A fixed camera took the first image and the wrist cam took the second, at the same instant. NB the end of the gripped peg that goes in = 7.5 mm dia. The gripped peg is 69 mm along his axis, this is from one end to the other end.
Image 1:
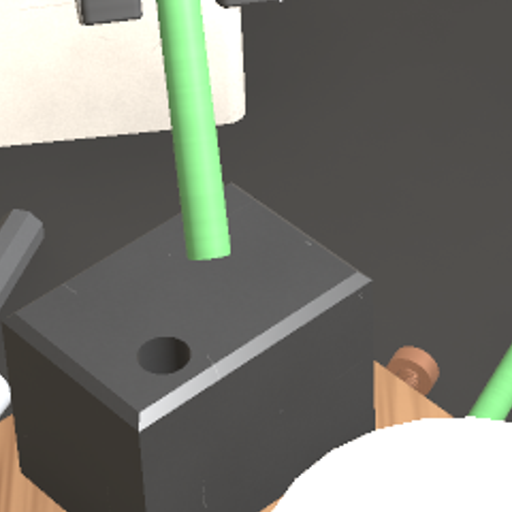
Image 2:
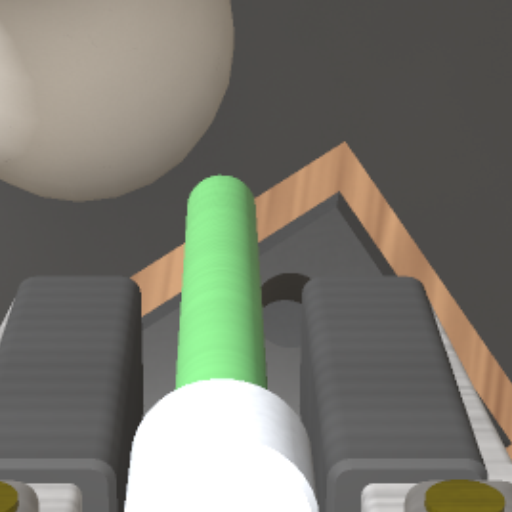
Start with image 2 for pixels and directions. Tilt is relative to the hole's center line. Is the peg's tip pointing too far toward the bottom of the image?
No

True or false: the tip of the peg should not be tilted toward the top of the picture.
True

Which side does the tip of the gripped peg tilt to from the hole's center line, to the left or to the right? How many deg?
0°

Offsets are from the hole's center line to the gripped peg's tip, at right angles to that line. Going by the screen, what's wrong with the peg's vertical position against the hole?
It's high

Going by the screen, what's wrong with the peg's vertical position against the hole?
It's high

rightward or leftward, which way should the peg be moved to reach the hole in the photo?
rightward

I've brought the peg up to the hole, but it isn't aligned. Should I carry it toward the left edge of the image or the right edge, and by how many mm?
The right edge, 8.7 mm
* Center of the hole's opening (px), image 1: [163, 355]
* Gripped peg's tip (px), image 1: [209, 255]
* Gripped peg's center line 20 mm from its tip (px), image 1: [195, 139]
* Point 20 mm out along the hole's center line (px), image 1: [157, 271]
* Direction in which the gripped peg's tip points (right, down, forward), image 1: [0.12, 0.99, 0.05]
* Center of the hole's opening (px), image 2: [290, 310]
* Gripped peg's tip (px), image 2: [221, 208]
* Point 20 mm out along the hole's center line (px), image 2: [297, 277]
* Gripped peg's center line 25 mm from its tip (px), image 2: [221, 291]
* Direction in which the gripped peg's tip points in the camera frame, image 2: [0.00, -0.40, 0.92]
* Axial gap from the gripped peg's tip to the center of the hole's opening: 2.74 cm
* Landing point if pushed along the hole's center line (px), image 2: [222, 262]
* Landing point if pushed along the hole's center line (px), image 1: [216, 372]

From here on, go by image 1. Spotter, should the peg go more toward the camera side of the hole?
No

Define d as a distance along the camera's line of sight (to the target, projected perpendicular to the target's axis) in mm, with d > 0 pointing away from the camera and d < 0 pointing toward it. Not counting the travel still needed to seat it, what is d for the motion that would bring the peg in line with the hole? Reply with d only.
5.4
